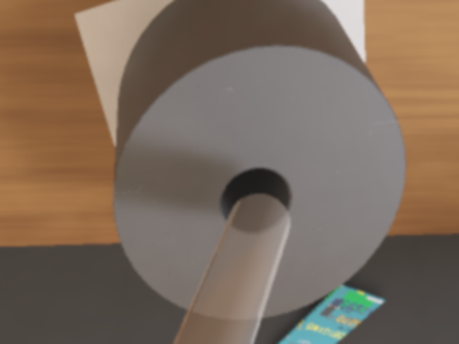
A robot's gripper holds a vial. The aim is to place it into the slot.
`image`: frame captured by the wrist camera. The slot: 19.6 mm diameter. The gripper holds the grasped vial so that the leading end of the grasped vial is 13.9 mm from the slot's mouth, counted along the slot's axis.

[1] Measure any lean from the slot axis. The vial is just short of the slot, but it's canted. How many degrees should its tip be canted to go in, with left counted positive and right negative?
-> +17°
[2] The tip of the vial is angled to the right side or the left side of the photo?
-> It is angled to the right side.
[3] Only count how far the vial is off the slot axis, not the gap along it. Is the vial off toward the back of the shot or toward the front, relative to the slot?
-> Toward the front
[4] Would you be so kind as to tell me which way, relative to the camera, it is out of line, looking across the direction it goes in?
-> Toward the camera
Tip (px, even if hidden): (260, 221)
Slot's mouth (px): (255, 202)
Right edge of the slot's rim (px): (289, 191)
